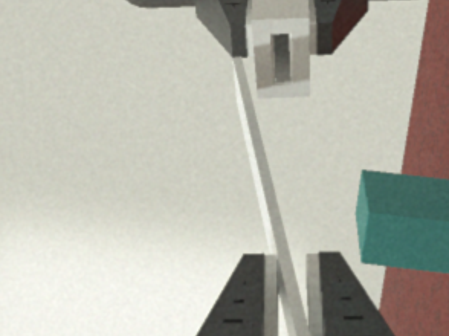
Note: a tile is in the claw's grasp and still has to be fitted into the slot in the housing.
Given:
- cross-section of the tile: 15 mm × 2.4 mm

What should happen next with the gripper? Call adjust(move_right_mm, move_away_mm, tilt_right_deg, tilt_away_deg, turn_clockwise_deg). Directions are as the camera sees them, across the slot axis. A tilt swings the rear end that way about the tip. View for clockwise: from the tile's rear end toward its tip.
adjust(11.7, -4.2, -10, 4, 0)
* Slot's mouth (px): (282, 60)
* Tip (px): (239, 79)
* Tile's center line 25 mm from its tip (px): (252, 139)
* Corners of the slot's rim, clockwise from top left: (272, 35), (289, 35), (290, 83), (275, 83)
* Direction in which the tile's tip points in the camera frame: [-0.19, -0.63, 0.75]
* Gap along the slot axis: 3.4 mm
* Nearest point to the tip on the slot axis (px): (282, 68)
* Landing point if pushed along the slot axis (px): (239, 71)
